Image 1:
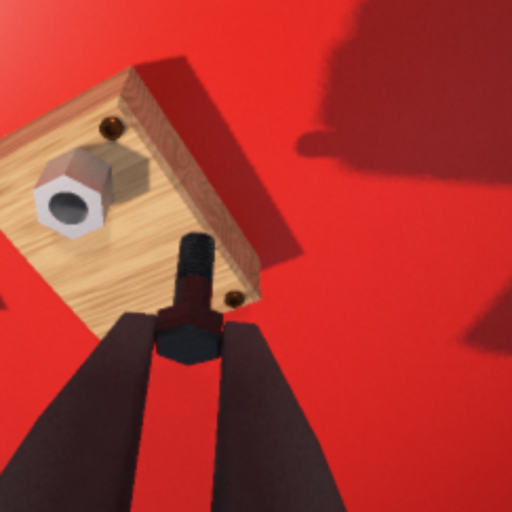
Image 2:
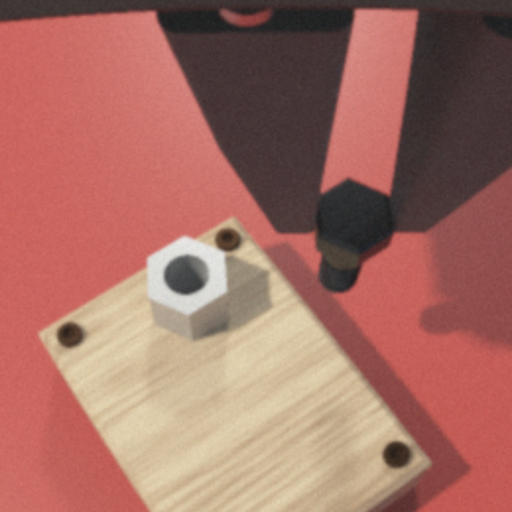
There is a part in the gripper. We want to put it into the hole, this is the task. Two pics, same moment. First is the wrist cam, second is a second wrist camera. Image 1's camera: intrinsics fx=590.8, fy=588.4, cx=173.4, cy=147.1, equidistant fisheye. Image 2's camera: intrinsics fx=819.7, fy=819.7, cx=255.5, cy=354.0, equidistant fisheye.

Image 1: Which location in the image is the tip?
(197, 243)
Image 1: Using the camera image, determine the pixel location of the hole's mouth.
(68, 208)
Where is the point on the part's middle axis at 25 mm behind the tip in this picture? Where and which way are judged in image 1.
(188, 337)
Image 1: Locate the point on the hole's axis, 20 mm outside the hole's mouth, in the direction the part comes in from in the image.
(45, 266)
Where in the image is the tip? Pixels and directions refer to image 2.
(337, 275)
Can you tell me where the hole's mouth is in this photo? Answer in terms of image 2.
(186, 274)
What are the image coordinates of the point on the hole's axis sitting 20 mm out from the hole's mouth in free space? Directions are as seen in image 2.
(178, 220)
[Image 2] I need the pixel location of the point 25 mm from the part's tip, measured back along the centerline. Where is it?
(352, 220)
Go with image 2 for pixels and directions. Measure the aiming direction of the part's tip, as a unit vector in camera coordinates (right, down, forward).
[0.00, 0.27, 0.96]
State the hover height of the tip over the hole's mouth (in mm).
4.0 mm
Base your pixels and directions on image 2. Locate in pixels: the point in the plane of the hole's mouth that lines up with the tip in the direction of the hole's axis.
(336, 285)
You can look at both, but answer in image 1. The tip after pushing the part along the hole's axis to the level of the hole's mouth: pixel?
(198, 231)
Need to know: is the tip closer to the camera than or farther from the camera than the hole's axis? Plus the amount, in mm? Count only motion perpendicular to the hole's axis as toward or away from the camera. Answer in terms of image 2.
closer, 2.0 mm
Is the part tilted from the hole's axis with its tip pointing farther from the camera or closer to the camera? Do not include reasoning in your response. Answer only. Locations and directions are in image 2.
farther
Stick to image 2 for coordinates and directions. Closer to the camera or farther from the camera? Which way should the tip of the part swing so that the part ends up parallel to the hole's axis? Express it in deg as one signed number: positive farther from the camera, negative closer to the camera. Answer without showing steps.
-7
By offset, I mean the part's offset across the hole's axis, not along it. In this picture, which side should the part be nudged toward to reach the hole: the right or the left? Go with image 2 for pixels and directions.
It should be nudged toward the left.
